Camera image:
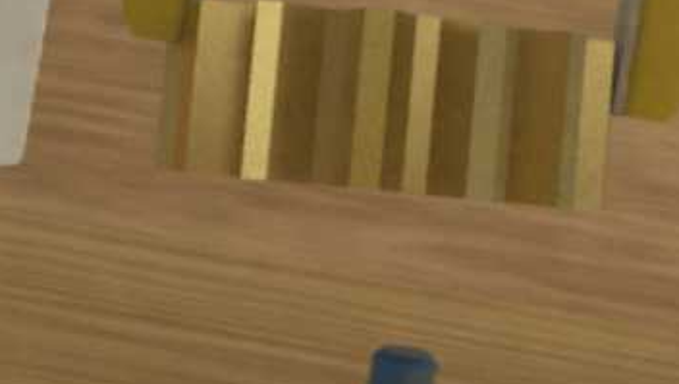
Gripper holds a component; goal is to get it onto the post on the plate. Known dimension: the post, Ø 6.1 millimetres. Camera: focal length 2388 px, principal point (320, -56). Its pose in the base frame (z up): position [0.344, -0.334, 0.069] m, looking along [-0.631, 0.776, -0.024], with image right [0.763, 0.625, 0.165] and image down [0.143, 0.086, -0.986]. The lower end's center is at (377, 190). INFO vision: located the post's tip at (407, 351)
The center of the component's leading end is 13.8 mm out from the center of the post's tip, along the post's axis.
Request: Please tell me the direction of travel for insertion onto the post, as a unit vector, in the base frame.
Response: [0.00, 0.00, -1.00]
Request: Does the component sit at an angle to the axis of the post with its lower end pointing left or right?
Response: right
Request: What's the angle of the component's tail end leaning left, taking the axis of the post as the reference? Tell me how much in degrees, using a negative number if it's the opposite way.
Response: +4
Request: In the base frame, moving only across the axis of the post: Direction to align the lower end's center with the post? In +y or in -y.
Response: +y
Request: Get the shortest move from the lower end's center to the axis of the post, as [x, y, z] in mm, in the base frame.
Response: [3.2, 4.0, 0.0]
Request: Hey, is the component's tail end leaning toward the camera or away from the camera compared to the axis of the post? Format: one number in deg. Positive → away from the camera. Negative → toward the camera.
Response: +7
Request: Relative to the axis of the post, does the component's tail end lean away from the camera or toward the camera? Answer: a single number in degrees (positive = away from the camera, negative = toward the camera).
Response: +7
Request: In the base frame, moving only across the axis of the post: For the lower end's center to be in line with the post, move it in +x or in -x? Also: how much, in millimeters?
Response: +x, 3.2 mm
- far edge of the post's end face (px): (407, 346)
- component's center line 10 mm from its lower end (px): (388, 76)
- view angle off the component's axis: 90°
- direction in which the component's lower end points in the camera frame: [-0.09, 0.99, -0.10]
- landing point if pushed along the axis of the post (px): (352, 344)
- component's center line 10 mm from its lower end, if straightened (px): (396, 78)
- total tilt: 8°
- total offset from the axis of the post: 5.1 mm
